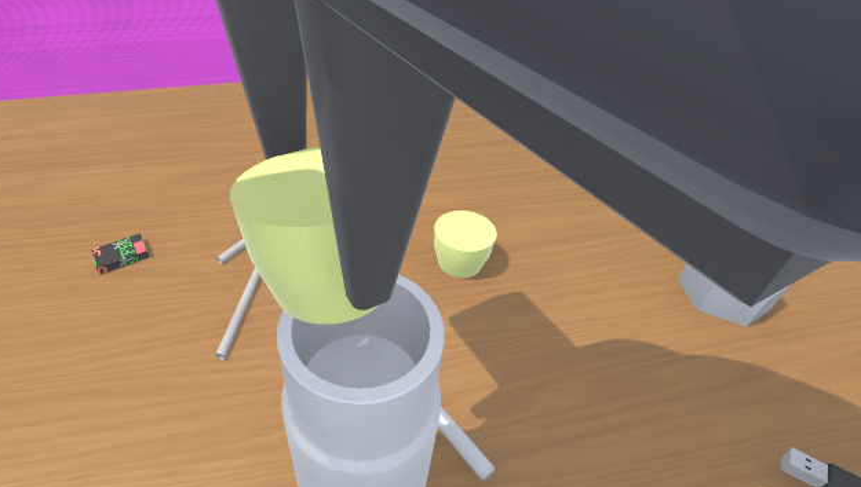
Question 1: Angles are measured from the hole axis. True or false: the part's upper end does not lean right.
true
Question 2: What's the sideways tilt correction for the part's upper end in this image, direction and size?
Right, 4°
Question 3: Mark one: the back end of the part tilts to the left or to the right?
left
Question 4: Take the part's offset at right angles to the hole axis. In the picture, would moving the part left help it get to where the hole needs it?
No
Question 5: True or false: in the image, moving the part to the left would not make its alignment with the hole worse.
False
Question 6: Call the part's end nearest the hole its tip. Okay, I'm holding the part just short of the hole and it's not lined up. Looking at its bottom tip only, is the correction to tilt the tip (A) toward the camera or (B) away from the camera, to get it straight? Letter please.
B
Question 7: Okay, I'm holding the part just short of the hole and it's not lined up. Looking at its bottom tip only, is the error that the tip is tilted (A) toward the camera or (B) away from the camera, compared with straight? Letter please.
A
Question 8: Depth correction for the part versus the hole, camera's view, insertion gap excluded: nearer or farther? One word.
nearer
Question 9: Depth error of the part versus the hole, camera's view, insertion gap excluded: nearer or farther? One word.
farther
